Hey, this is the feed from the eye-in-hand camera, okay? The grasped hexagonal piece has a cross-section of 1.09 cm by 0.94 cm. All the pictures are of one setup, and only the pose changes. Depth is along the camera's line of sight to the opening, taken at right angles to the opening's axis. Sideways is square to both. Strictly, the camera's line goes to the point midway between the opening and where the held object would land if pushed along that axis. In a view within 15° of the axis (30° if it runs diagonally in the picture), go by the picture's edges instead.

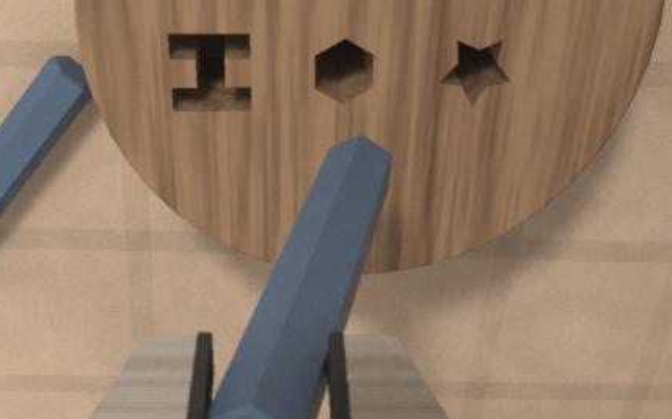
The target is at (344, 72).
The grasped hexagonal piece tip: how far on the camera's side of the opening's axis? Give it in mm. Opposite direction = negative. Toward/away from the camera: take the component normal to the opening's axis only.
-5.7
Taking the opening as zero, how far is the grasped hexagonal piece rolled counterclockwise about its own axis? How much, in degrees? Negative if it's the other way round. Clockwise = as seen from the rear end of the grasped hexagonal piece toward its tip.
0
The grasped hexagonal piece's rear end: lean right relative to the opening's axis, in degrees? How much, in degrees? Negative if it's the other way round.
-14
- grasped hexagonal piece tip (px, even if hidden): (360, 166)
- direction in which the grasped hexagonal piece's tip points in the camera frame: [0.22, -0.56, 0.80]

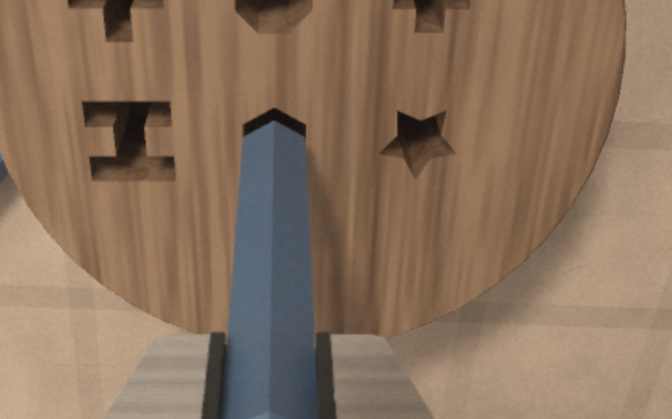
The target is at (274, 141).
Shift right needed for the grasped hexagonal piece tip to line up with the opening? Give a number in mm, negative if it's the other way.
0.0
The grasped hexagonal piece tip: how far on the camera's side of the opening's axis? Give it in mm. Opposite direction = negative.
0.0
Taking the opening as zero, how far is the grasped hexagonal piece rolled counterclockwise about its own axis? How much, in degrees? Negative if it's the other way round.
0
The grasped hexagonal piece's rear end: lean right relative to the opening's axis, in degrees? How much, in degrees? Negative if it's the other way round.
0
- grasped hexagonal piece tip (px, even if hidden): (274, 152)
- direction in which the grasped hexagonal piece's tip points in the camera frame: [0.00, -0.60, 0.80]

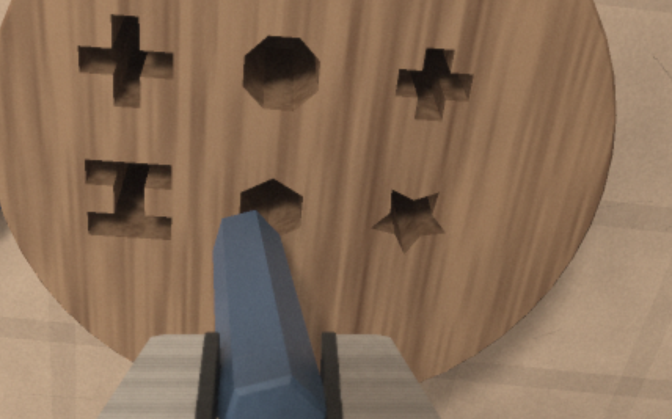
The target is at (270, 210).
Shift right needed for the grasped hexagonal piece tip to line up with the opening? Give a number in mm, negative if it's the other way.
3.7
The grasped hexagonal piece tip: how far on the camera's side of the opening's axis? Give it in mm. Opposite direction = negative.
-3.9
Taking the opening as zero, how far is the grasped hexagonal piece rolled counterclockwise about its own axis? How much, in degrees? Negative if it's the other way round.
-13
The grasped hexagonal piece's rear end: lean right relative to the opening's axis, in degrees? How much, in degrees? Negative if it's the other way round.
4
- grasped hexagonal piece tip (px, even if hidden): (246, 241)
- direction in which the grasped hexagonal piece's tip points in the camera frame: [-0.08, -0.36, 0.93]

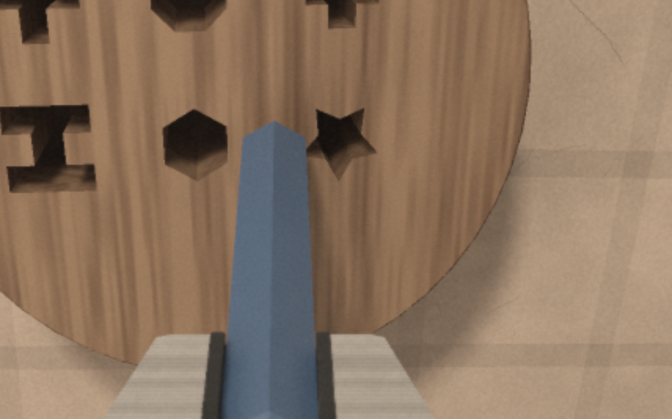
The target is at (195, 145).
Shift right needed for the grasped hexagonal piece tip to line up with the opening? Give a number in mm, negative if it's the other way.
-11.9
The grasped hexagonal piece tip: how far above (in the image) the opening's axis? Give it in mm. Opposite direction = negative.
-0.3
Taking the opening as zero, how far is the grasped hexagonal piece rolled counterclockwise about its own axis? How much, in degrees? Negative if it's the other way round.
0
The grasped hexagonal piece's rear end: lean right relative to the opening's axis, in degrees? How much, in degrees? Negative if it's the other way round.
-5
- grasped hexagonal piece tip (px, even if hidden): (274, 152)
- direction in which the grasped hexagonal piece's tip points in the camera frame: [0.00, -0.60, 0.80]

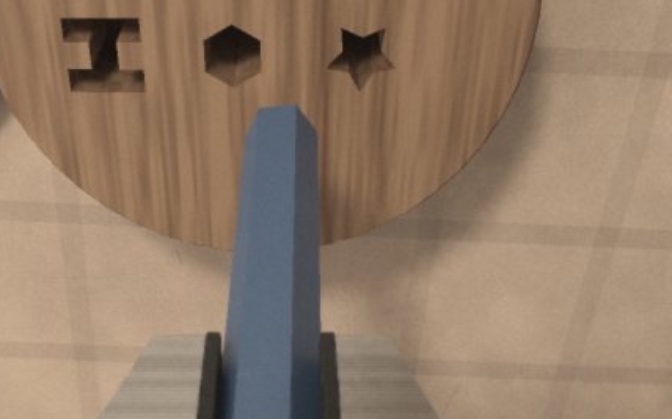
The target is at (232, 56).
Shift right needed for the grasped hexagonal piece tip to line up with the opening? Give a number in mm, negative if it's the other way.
-8.9
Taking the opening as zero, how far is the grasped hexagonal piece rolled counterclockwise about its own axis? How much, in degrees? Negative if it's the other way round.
-24
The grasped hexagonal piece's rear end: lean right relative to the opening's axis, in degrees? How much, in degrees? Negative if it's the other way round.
0
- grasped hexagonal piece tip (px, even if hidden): (281, 133)
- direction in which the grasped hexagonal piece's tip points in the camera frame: [0.02, -0.64, 0.76]

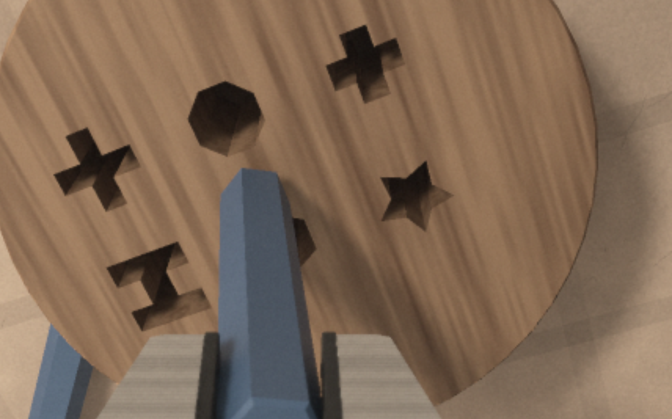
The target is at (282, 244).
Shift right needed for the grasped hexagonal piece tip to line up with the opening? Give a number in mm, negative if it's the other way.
5.3
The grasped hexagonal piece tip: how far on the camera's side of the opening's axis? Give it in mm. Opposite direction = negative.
8.7
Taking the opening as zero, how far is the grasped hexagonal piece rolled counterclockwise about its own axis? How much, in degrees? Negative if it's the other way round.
0
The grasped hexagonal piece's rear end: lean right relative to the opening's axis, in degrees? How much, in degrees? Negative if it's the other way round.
5
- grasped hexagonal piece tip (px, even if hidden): (255, 197)
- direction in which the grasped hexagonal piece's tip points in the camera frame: [-0.05, -0.48, 0.87]

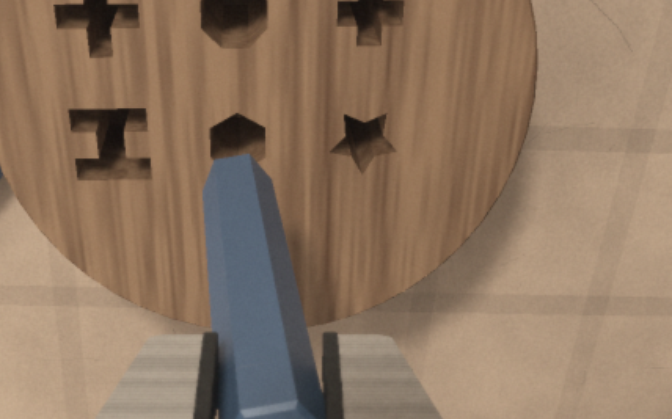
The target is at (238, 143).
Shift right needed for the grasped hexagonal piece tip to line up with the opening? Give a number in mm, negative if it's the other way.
0.1
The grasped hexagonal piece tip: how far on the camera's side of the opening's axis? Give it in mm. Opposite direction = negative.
3.6
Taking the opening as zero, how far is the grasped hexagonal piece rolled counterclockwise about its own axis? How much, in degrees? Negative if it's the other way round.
-22
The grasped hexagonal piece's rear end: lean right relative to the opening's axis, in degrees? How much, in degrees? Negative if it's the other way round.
3
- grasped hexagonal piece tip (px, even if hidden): (236, 184)
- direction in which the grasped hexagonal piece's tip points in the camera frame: [-0.10, -0.52, 0.85]

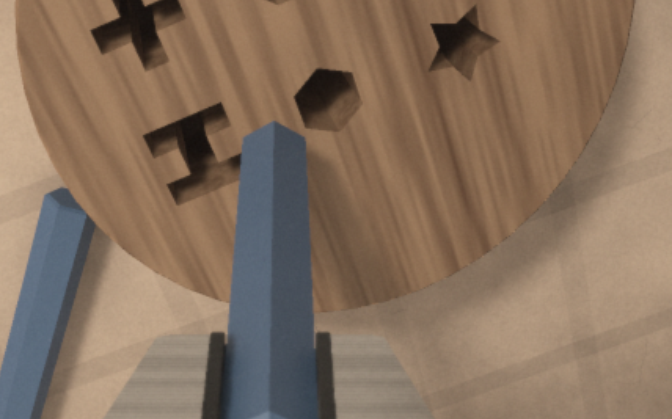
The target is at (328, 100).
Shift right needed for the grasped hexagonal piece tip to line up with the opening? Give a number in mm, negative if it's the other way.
11.1
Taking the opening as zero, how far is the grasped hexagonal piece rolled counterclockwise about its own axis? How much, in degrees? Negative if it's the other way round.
-20
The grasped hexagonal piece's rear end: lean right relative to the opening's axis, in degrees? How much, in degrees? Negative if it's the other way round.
-10
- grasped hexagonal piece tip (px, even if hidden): (274, 152)
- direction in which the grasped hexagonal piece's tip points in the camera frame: [0.00, -0.60, 0.80]
